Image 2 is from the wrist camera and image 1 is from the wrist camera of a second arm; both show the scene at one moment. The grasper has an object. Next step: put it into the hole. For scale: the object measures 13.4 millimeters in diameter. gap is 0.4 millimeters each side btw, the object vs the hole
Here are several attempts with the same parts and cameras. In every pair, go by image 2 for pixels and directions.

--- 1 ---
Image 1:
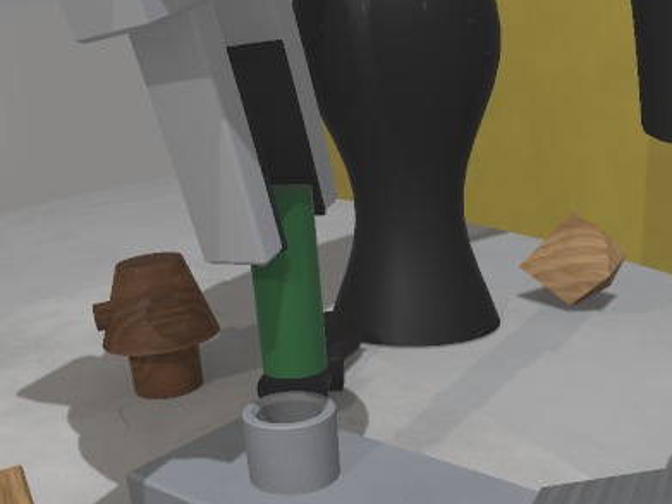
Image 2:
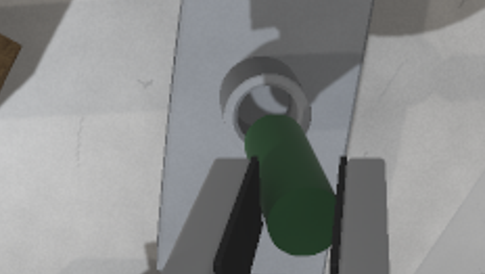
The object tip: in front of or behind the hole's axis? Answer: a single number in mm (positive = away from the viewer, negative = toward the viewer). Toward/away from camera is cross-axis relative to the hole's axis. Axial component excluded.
2.4
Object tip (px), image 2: (274, 143)
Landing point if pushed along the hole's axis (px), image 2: (269, 127)
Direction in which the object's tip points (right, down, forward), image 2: [-0.28, -0.32, 0.91]

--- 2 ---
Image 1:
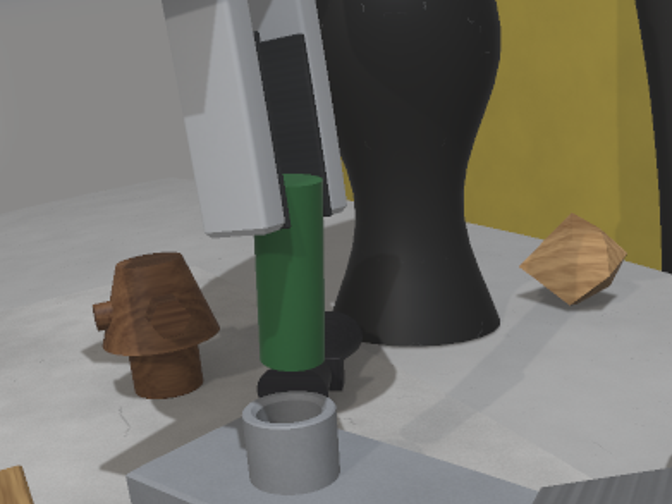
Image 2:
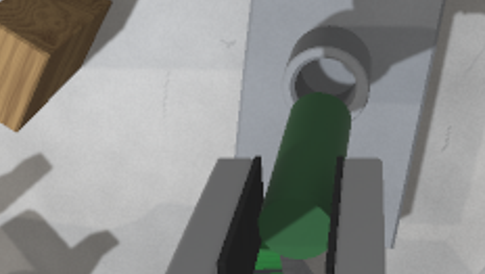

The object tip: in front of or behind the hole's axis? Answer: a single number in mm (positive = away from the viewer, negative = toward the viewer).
2.2
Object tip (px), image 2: (320, 119)
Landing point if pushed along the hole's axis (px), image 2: (325, 98)
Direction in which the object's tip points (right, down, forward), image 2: [0.04, -0.49, 0.87]
